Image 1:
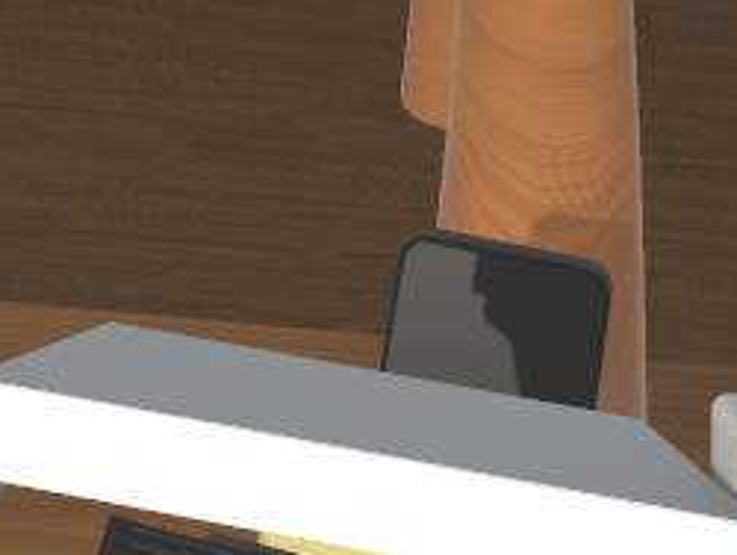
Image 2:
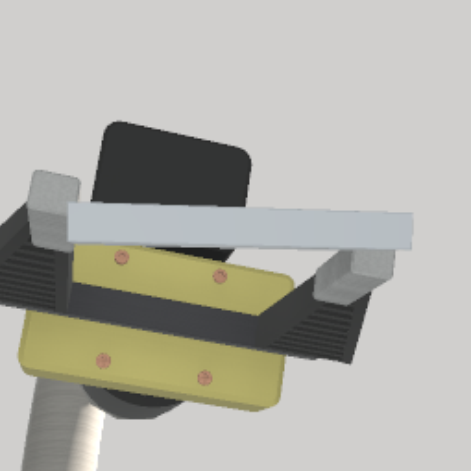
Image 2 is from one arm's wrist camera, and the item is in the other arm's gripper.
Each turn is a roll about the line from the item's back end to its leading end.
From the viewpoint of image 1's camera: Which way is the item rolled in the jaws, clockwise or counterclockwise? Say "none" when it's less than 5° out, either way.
Clockwise
